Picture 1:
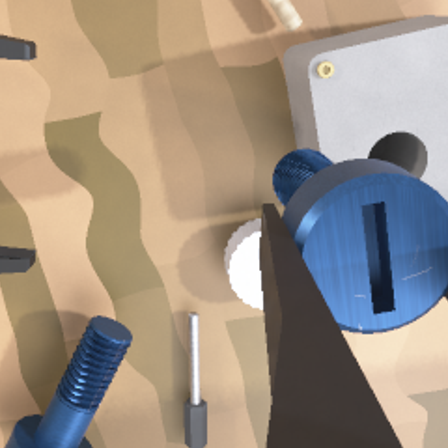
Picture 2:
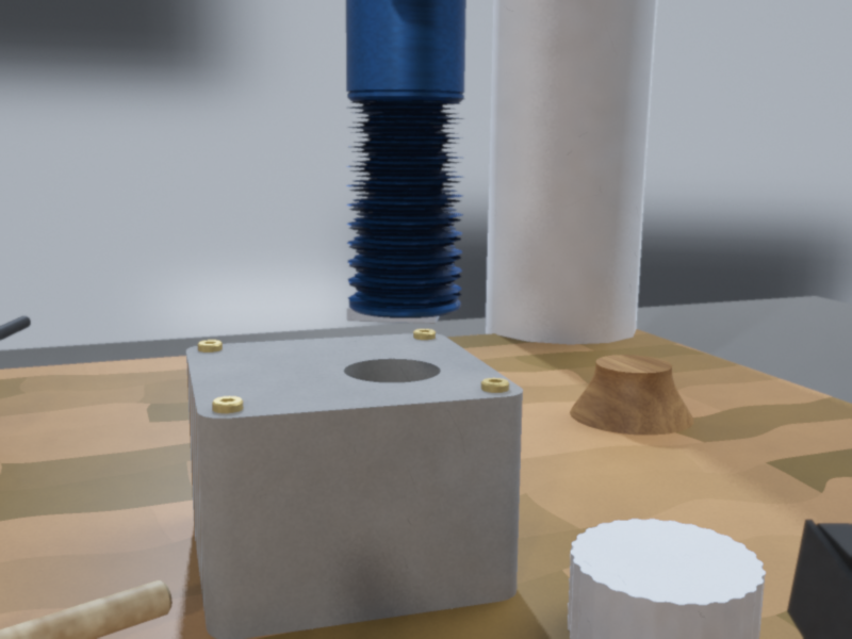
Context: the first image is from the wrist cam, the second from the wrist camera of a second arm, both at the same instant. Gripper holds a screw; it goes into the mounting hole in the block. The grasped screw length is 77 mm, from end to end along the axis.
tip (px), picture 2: (404, 308)
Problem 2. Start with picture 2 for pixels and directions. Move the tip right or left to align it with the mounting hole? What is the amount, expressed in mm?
left, 2.3 mm
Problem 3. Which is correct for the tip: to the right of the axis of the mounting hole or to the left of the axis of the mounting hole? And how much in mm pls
right, 2.3 mm
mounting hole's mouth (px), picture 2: (392, 370)
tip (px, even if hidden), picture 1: (302, 178)
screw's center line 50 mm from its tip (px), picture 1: (344, 223)
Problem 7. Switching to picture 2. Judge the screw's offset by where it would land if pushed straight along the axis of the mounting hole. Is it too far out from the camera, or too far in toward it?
Too far in toward the camera, 37.3 mm.
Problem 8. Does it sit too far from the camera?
No.
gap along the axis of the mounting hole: 20.6 mm
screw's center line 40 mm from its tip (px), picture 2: (405, 67)
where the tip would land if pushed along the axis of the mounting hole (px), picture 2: (404, 423)
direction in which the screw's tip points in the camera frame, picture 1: [0.00, -0.31, 0.95]
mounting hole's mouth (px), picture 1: (397, 161)
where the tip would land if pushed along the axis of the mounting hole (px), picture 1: (289, 164)
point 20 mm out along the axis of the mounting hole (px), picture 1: (418, 174)
